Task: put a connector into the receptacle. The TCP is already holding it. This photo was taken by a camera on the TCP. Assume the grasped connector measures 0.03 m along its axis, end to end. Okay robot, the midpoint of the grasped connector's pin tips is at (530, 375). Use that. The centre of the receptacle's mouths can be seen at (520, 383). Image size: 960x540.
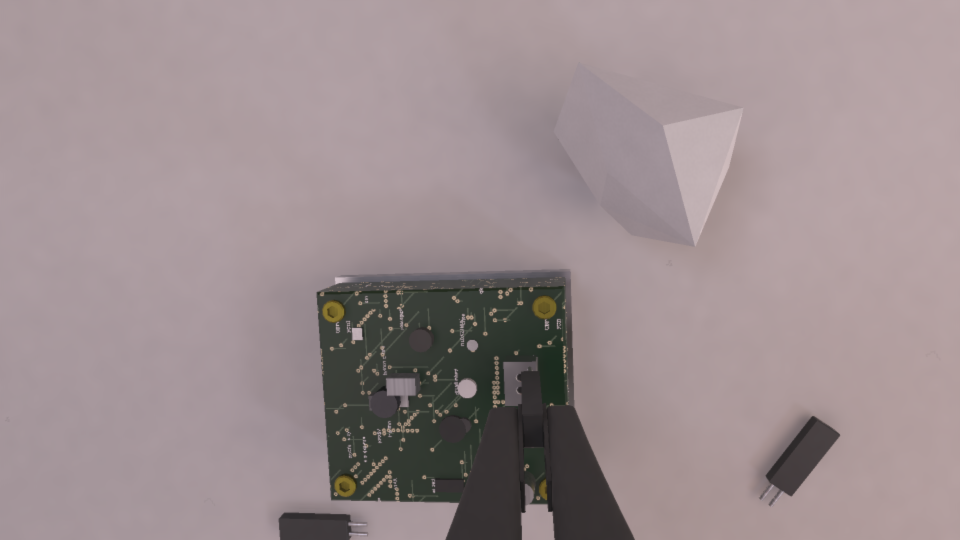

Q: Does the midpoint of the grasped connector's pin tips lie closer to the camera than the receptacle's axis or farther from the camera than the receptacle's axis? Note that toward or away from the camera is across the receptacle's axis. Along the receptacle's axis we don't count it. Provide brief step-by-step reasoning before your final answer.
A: Leading end at (530, 375), receptacle at (520, 383)
Gap along the axis ≈ 7.8 mm
Pushed straight in, it lands at (532, 367)
Its miss has a component of 18.8 px closer to the camera
Scale that way ≈ 3.6 px/mm
Offset = 18.8 / 3.6 = 5.2 mm
=> Closer
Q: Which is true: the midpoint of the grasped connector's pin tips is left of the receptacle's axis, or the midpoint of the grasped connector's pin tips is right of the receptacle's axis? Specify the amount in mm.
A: 1.9 mm right
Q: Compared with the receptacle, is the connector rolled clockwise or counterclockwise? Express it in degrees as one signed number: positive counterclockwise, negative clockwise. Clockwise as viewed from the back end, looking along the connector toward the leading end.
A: 0
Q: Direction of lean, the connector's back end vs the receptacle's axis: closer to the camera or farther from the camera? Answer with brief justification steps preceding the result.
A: Leading end at (530, 375)
30 mm back along its center line: (533, 430)
If it were straight, that would be at (521, 412)
The difference has a component of 14.5 px farther from the camera
At about 4.47 px/mm, that's 14.5 / 4.47 = 3.2 mm
Its back end leans asin(3.2 / 30) = 6° that way, so its leading end points closer to the camera
=> Farther
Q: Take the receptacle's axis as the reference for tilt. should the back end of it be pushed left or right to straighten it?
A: left
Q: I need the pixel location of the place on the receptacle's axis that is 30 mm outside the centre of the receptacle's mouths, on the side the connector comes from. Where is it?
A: (509, 420)
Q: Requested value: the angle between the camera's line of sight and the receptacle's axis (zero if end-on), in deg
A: 17
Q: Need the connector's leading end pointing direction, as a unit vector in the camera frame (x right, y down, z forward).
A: [0.05, -0.25, 0.97]
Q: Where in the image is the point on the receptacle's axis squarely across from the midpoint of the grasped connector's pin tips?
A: (517, 392)
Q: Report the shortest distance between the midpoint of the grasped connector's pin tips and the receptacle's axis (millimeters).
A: 5.6
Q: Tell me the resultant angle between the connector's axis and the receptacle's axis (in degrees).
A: 9
